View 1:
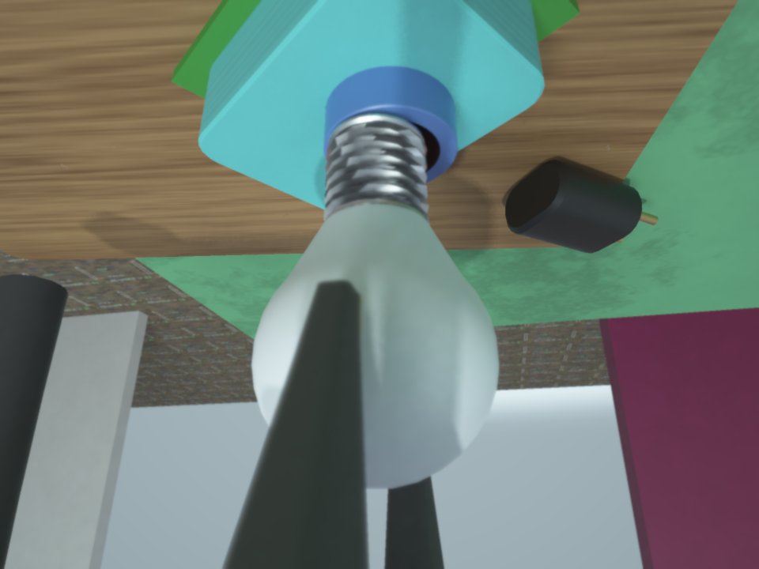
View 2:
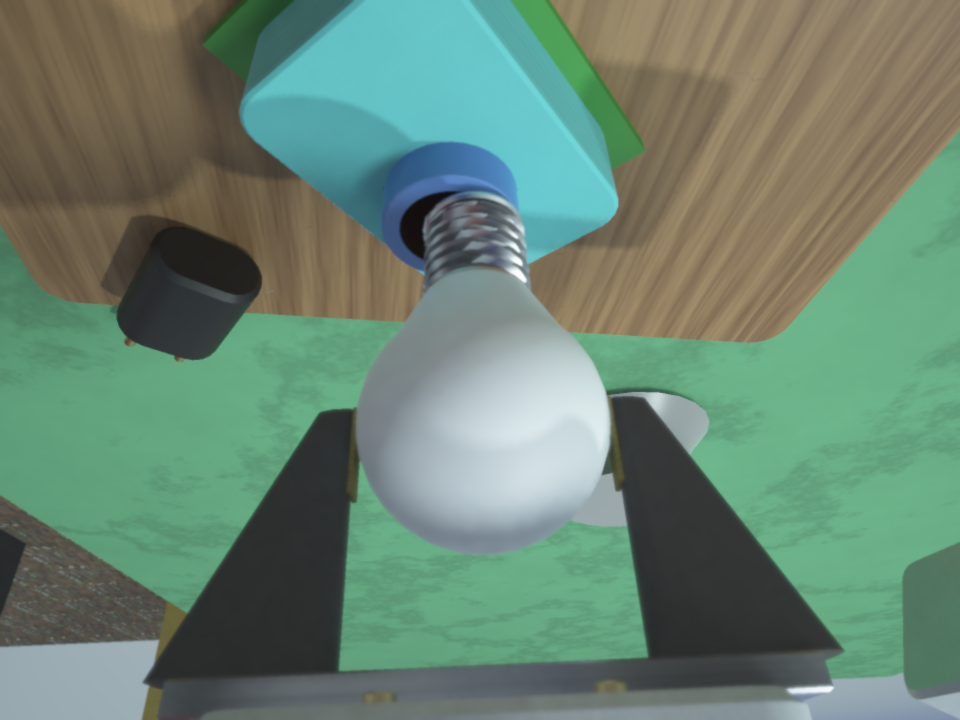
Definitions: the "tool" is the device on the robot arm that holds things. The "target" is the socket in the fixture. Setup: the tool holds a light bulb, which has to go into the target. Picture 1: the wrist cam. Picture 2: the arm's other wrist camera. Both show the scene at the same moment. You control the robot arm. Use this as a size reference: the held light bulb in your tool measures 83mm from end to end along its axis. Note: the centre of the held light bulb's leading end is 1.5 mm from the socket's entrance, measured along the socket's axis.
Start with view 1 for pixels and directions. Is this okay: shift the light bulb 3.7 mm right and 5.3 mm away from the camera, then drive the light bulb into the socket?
Yes. It's already straight, so go ahead.
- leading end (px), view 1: (376, 145)
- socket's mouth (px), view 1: (390, 153)
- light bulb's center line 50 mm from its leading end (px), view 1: (375, 328)
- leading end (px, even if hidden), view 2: (474, 227)
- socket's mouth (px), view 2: (451, 230)
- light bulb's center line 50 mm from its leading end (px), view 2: (481, 395)
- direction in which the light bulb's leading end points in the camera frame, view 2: [-0.04, -0.83, 0.56]
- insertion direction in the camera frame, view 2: [-0.04, -0.83, 0.56]
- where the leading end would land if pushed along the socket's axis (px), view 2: (473, 222)
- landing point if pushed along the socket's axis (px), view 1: (376, 140)
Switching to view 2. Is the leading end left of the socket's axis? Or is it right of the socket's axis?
right
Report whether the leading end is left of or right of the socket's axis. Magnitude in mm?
right, 5.9 mm
